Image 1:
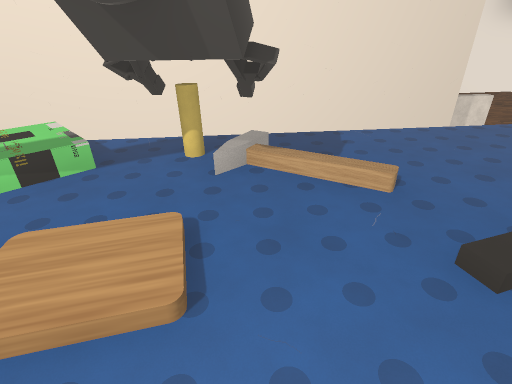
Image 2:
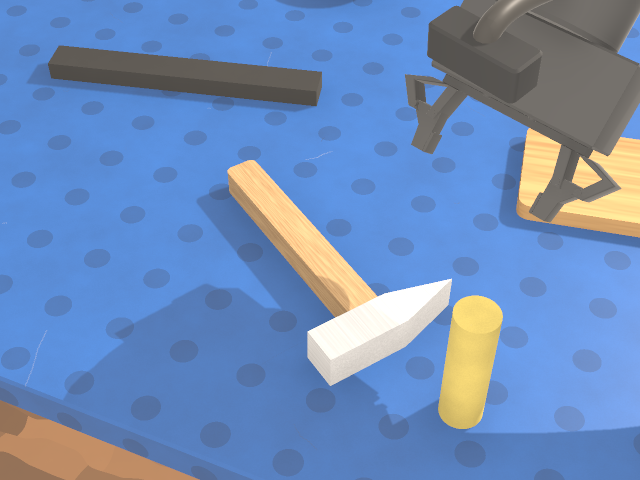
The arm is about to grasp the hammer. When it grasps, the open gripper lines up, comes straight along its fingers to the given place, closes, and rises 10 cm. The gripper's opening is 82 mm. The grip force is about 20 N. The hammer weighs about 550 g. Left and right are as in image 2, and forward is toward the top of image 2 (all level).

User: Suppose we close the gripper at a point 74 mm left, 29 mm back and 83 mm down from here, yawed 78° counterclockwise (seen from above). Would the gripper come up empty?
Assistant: No.
